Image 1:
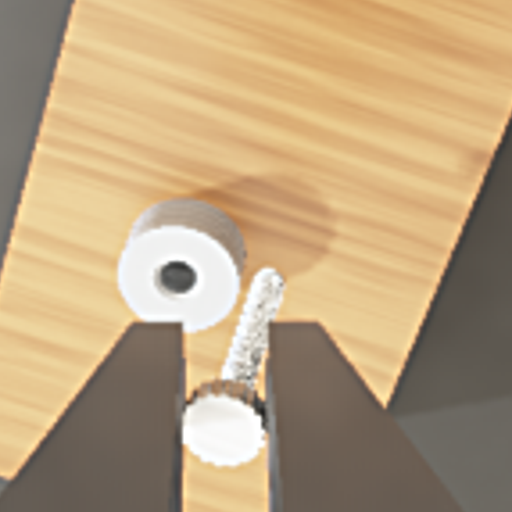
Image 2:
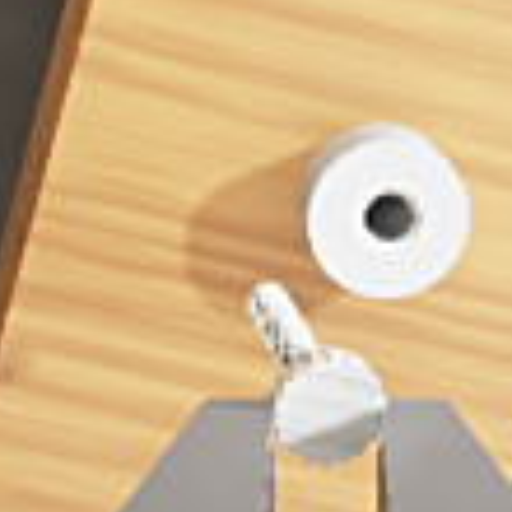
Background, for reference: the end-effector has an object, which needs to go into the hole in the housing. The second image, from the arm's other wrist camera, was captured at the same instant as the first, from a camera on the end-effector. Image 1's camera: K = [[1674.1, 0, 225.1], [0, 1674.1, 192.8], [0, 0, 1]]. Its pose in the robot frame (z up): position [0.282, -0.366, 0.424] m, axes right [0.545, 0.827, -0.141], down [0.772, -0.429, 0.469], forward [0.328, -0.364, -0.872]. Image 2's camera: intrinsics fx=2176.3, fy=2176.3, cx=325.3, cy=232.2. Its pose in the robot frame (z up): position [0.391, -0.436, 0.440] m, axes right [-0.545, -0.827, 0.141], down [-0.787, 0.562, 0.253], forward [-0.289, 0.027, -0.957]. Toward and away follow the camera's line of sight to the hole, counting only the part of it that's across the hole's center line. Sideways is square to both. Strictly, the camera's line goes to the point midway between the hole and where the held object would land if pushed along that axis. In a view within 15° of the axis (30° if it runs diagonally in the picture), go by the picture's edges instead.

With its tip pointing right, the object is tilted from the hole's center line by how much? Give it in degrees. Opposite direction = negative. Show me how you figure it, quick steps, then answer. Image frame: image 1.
Tip at (270, 281)
20 mm back along its center line: (231, 399)
If it were straight, that would be at (243, 400)
The difference has a component of 11.0 px left
At about 11.61 px/mm, that's 11.0 / 11.61 = 0.9 mm
Its rear end leans asin(0.9 / 20) = 3° that way, so its tip points right
Final answer: 3
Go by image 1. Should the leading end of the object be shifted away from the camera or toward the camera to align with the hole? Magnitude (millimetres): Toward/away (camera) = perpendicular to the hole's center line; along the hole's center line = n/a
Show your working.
Image 1: tip at (270, 281), hole at (177, 280)
Image 2: tip at (267, 302), hole at (389, 219)
Let g be the gap along the axis, d the offset away from image 1's camera, and s the offset to the right in image 1
s ≈ 8.9 mm
In image 1 it looks -2.6 mm out along the axis: 0.54 g + 0.84 d - 0.04 s = -2.6
In image 2 it looks 0.0 mm out along the axis: 0.3 g - 0.65 d - 0.69 s = 0.0
Solving: g = 6.1 mm, d = -6.6 mm
Final answer: away, 6.6 mm
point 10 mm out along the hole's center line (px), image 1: (160, 333)
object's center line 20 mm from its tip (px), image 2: (317, 389)
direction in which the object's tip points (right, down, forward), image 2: [-0.19, -0.25, 0.95]
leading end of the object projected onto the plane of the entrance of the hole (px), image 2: (257, 280)
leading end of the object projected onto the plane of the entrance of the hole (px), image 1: (277, 249)
